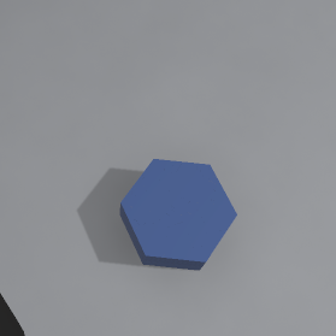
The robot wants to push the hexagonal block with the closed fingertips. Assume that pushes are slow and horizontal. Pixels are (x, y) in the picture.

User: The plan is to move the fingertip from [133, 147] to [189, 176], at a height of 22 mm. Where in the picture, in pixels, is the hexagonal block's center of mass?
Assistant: [176, 214]

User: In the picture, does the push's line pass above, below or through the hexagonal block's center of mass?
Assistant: Above it

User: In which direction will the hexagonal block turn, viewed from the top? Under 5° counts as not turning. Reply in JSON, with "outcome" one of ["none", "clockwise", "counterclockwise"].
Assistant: {"outcome": "clockwise"}
